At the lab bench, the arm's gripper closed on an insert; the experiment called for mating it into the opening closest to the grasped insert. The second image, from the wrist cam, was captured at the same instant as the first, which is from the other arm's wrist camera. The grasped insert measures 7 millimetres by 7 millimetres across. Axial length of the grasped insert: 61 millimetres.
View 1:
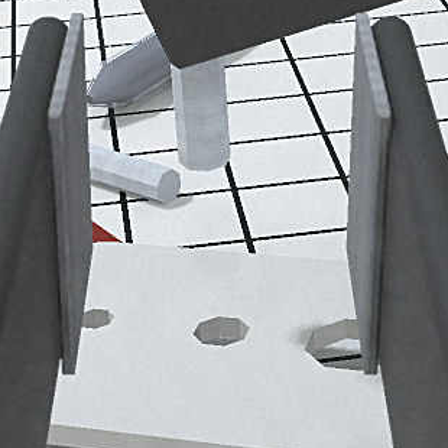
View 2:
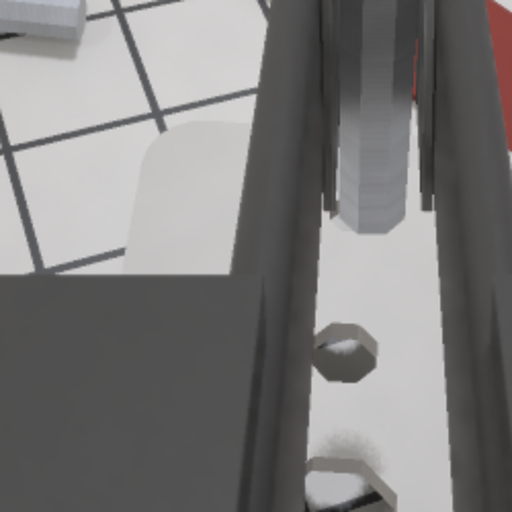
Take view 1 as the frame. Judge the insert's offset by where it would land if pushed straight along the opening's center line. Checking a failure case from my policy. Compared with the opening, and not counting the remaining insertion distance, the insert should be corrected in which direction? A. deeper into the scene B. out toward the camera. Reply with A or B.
B
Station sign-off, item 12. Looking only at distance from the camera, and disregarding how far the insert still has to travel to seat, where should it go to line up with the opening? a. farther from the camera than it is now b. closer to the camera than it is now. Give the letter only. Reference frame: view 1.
b
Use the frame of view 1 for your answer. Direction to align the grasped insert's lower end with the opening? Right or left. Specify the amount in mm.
Right, 0.4 mm
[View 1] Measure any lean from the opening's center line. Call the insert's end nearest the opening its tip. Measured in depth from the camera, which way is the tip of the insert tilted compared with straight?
Away from the camera
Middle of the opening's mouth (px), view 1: (221, 331)
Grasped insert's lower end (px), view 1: (204, 159)
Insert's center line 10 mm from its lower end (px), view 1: (200, 97)
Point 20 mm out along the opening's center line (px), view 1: (212, 213)
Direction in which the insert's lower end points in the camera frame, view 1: [0.06, 0.88, 0.48]
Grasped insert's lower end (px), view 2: (371, 207)
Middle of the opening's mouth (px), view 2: (343, 352)
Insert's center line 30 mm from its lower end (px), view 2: (378, 15)
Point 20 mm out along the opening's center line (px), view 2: (354, 256)
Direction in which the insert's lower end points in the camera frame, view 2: [-0.02, 0.68, 0.73]
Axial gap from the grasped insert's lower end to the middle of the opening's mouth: 28.0 mm
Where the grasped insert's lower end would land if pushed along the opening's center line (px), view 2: (354, 346)
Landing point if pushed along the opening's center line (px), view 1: (218, 326)
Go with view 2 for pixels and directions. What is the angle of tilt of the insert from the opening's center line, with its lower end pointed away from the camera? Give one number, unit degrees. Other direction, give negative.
+1
